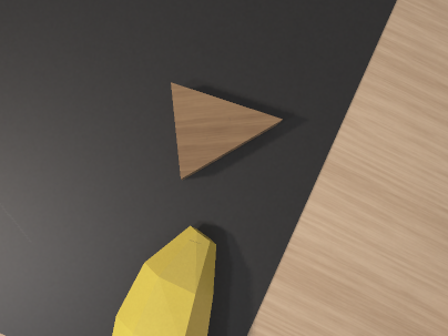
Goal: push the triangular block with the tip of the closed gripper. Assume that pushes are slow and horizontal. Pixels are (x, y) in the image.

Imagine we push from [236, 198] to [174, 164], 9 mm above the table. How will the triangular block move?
It slides, and turns clockwise by about 30° (seen from above).

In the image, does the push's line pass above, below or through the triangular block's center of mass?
Below it

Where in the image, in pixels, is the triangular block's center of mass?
[211, 129]
